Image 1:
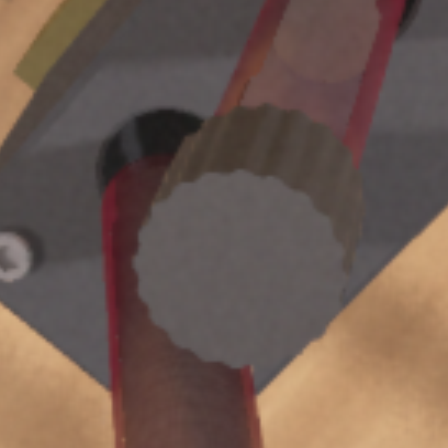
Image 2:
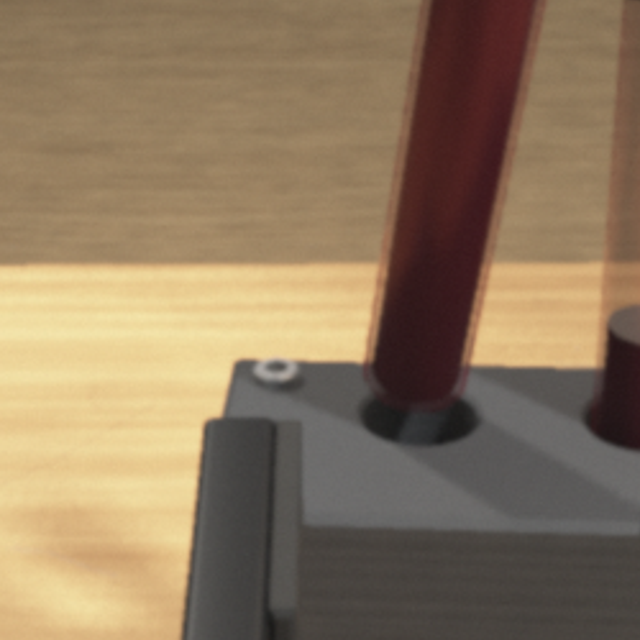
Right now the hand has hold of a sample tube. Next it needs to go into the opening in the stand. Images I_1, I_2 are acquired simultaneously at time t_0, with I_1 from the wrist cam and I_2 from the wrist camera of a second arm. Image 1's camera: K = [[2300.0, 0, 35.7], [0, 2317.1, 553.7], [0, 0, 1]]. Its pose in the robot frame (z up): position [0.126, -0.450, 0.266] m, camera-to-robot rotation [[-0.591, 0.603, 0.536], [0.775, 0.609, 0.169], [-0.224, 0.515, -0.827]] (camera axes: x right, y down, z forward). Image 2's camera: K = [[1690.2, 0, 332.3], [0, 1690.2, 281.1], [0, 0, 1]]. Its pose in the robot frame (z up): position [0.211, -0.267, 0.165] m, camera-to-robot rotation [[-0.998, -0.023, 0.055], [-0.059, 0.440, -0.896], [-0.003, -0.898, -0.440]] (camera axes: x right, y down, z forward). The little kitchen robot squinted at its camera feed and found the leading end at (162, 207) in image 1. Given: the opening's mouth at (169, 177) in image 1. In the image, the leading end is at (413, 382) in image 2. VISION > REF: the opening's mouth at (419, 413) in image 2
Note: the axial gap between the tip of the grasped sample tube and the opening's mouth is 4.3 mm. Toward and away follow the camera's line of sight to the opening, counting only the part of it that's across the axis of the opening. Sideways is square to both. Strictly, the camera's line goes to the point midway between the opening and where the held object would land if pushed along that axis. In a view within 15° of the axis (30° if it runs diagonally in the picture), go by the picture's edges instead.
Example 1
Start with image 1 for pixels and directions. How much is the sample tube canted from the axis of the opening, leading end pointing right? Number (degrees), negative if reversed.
-12.3
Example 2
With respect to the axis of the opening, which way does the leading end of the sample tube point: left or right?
Left
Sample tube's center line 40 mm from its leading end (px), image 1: (186, 427)
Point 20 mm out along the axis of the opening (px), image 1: (127, 268)
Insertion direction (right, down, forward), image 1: [0.22, -0.52, 0.83]
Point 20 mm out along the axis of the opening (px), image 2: (423, 245)
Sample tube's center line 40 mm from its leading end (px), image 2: (473, 56)
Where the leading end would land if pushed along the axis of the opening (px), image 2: (412, 416)
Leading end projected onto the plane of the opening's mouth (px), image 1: (170, 189)
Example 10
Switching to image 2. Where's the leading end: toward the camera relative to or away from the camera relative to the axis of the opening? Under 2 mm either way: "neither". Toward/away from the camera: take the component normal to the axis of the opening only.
neither
